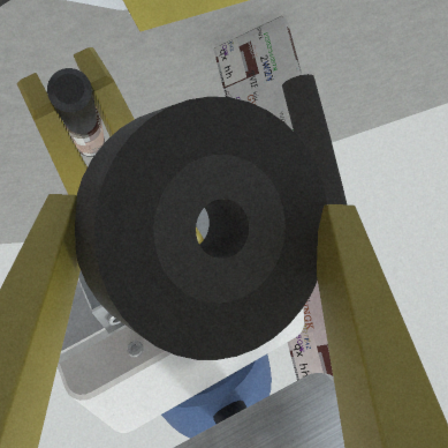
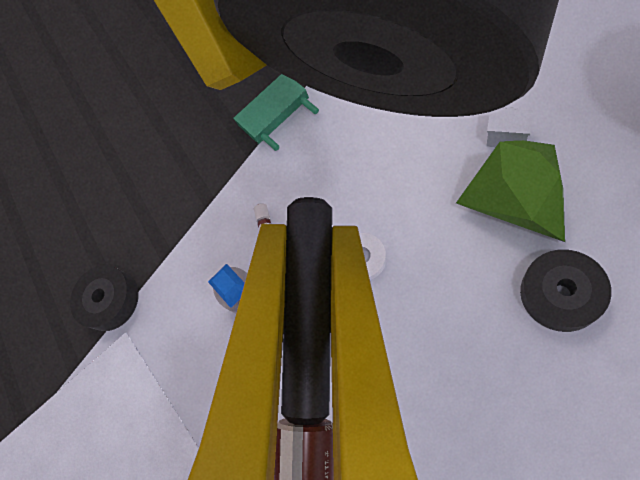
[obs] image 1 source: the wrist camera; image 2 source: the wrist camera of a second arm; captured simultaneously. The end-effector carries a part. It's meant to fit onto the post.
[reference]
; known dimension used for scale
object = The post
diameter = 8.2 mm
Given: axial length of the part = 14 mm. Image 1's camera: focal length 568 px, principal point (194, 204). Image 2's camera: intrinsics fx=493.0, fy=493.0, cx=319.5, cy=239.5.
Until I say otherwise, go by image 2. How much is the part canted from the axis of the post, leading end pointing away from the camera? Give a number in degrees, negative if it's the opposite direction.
8

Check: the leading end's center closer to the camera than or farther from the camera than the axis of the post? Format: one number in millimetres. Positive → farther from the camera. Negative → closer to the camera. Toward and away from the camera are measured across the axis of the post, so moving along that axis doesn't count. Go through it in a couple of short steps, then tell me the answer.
Leading end at (368, 59), post at (309, 200)
Gap along the axis ≈ 10.3 mm
Pushed straight on, it lands at (368, 139)
Its miss has a component of 59.4 px closer to the camera
Scale that way ≈ 1.94 px/mm
Offset = 59.4 / 1.94 = 30.6 mm
So: -30.6

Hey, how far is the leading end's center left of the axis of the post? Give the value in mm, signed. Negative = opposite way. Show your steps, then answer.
Leading end at (368, 59), post at (309, 200)
Gap along the axis ≈ 10.3 mm
Pushed straight on, it lands at (368, 139)
Its miss has a component of 54.8 px right
Scale that way ≈ 6.66 px/mm
Offset = 54.8 / 6.66 = 8.2 mm
So: -8.2
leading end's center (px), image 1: (185, 223)
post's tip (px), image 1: (69, 88)
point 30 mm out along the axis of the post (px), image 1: (51, 44)
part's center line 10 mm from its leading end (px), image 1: (211, 227)
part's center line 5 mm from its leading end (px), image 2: (379, 20)
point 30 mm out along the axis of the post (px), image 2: (313, 48)
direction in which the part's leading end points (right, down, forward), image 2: [-0.27, 0.96, -0.02]
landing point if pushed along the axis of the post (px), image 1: (178, 221)

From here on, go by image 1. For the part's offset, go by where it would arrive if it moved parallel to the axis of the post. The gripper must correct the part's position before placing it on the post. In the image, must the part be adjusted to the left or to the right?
To the left

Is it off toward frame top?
No
